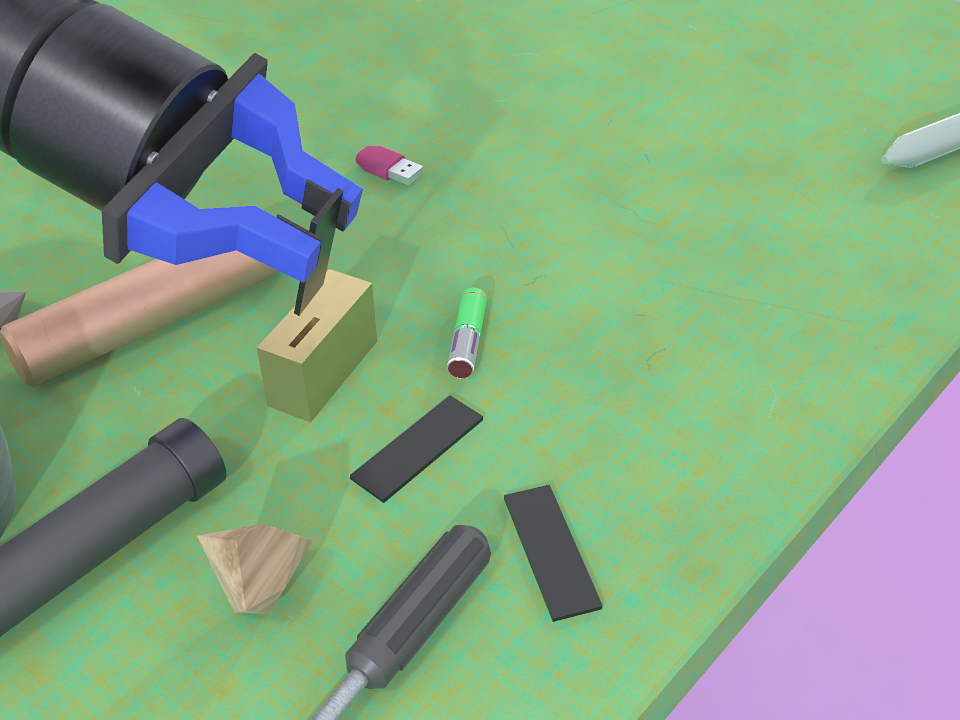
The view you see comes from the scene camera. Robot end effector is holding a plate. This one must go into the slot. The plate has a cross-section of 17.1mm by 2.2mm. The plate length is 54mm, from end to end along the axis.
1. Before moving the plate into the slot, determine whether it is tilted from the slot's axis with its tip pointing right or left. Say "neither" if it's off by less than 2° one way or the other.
left
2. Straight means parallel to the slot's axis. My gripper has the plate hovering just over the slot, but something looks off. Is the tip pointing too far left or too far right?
Too far left.
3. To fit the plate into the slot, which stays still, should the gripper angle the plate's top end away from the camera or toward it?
Angle the top end 17 degrees away from the camera.
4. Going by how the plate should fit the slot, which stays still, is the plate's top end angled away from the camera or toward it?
The top end is angled 17 degrees toward the camera.
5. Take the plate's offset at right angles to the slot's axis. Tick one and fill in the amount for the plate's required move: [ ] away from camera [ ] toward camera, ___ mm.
Away from camera, 2.6 mm
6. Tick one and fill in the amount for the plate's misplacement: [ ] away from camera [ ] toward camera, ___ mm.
Toward camera, 2.6 mm
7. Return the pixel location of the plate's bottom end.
(308, 298)
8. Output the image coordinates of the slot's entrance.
(304, 332)
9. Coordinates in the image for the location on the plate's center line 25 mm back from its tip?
(316, 258)
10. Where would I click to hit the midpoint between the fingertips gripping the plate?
(333, 235)
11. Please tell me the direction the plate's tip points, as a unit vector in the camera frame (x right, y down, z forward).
[-0.23, 0.52, 0.82]
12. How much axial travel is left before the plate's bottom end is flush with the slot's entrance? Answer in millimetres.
18.0 mm
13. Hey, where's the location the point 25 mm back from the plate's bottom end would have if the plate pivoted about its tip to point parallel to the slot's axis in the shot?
(301, 244)
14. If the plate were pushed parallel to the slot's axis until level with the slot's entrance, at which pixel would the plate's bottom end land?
(313, 335)
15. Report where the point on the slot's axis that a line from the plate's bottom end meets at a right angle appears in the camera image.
(299, 295)
